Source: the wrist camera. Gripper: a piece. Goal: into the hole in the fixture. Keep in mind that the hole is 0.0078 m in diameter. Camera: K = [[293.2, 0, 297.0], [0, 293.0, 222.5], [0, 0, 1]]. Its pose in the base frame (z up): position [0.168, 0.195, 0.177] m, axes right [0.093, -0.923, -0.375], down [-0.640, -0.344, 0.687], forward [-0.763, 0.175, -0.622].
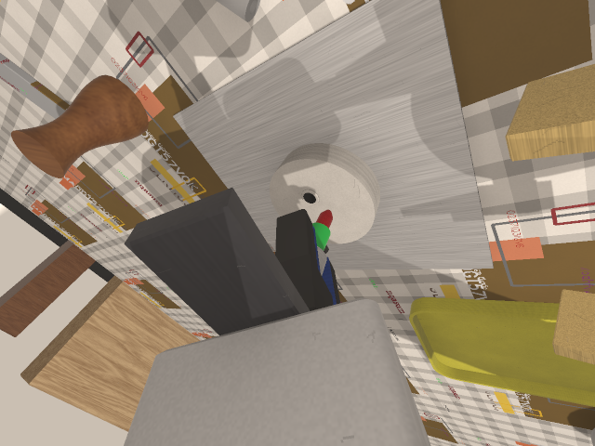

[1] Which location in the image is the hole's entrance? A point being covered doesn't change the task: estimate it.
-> x=309, y=198
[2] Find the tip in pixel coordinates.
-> x=328, y=211
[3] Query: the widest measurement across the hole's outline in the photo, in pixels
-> 14 px
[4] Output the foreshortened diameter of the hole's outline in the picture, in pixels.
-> 9 px
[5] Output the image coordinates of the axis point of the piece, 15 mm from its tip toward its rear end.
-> x=318, y=233
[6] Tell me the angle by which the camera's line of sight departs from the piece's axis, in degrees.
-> 47°
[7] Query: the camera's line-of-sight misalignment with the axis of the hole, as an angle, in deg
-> 46°
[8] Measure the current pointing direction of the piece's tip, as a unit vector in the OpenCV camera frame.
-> [0.37, -0.69, 0.62]
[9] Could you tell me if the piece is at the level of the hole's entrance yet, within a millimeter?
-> no
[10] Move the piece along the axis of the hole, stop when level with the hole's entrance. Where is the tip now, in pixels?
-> x=338, y=189
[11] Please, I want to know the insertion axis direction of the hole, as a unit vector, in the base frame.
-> [0.00, 0.00, -1.00]
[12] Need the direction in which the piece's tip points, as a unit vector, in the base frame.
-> [0.00, 0.00, -1.00]
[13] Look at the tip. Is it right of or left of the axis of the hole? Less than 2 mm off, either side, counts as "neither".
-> right
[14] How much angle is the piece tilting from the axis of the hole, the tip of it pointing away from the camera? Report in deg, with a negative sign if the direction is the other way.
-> 0
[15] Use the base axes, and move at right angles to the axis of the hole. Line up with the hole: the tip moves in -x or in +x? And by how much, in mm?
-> -x, 13.3 mm
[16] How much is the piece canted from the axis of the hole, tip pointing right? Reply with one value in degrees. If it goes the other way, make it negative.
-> 0
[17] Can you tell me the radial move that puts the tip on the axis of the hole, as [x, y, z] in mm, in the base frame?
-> [-13.3, 14.8, 0.0]
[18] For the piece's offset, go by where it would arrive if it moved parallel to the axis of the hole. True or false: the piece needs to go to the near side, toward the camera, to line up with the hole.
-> False
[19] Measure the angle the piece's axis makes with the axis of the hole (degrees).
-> 0°
